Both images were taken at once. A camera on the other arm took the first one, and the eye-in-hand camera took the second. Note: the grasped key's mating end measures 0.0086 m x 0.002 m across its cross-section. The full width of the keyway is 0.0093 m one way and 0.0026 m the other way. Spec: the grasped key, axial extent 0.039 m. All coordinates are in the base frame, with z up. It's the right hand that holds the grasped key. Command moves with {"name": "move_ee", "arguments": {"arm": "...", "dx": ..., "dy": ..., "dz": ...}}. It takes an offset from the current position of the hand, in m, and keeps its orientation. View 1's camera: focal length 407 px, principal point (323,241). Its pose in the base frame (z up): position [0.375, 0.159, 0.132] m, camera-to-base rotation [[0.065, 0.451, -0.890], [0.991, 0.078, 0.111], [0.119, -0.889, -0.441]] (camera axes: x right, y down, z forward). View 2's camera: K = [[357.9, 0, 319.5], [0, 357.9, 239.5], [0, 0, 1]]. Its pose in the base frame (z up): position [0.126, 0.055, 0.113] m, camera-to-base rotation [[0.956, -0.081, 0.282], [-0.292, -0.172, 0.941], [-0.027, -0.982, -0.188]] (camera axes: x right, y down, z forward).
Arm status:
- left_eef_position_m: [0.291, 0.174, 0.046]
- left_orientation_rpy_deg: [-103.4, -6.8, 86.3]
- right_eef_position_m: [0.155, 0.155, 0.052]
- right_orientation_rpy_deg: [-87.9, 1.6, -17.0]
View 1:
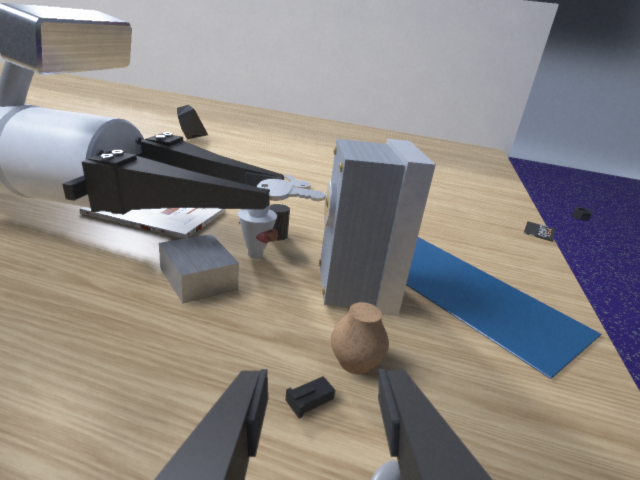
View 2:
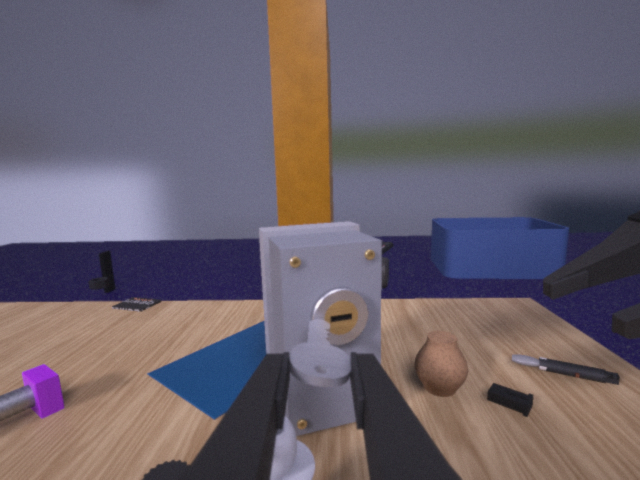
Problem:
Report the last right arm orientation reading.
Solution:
[-87.9, 1.6, -17.0]
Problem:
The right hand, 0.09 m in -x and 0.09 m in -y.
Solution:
{"name": "move_ee", "arguments": {"arm": "right", "dx": -0.090, "dy": -0.090, "dz": 0.000}}
